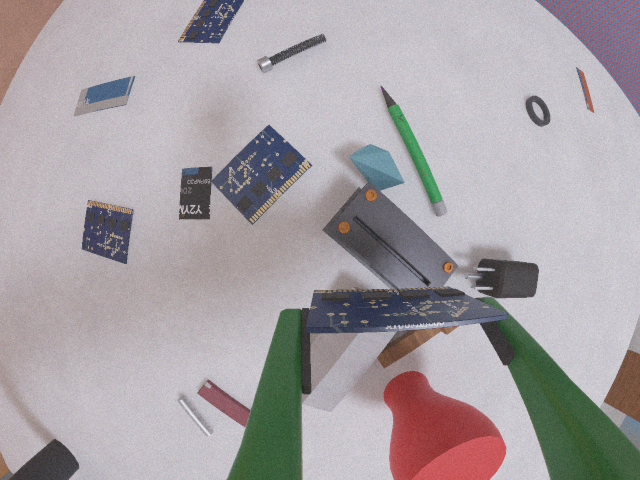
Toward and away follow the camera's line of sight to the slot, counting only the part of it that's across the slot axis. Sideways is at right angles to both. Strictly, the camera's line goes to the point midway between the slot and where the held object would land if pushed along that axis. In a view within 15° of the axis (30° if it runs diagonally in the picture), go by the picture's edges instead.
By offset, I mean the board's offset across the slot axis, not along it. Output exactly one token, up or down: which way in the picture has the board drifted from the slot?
down

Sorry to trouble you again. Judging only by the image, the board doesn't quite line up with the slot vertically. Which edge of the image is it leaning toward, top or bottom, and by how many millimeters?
Bottom, 17.9 mm

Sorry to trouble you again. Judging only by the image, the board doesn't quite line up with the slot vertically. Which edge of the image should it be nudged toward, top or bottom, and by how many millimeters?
Top, 17.9 mm

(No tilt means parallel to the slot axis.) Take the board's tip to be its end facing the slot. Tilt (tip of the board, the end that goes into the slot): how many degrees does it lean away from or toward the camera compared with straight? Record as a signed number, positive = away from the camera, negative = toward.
2°

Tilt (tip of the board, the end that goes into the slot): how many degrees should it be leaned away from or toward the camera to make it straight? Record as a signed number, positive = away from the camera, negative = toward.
-2°

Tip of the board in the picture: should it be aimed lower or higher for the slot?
lower

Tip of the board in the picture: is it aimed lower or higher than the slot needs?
higher

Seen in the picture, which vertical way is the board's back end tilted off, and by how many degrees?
Down, 2°

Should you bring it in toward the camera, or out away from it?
Out away from it

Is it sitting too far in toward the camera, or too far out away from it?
Too far in toward the camera

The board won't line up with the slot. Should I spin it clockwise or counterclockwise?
Spin it 41° clockwise.

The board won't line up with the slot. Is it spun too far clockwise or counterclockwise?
It's spun 41° too far counterclockwise.
